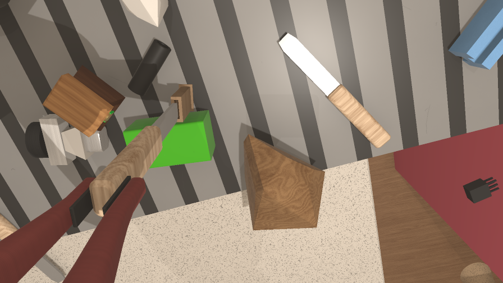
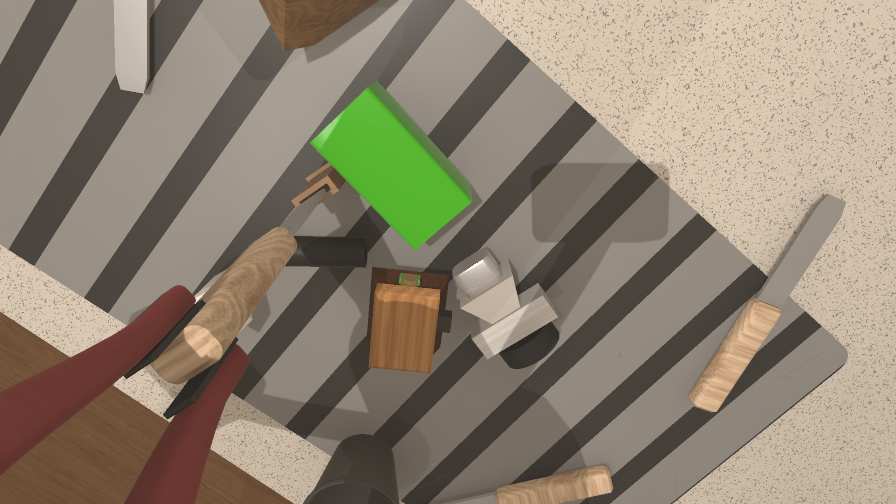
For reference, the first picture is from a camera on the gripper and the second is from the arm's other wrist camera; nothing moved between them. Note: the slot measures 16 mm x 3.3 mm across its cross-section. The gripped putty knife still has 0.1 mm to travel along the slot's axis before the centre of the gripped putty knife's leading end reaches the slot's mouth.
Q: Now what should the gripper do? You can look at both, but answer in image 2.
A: It's lined up and straight, so guide it straight in.
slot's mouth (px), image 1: x=176, y=109
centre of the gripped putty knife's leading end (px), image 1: x=176, y=109
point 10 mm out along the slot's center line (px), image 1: x=174, y=113
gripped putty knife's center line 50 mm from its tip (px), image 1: x=160, y=129
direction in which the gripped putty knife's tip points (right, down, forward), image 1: [0.00, -0.34, 0.94]
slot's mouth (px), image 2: x=314, y=195
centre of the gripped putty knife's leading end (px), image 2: x=314, y=195
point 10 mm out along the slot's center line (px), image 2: x=309, y=201
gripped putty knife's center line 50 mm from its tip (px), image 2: x=285, y=231
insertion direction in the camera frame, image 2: [0.00, -0.34, 0.94]
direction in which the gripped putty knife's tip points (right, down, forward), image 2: [0.00, -0.34, 0.94]
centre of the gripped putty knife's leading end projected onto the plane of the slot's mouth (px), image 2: x=314, y=195
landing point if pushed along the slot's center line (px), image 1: x=176, y=109
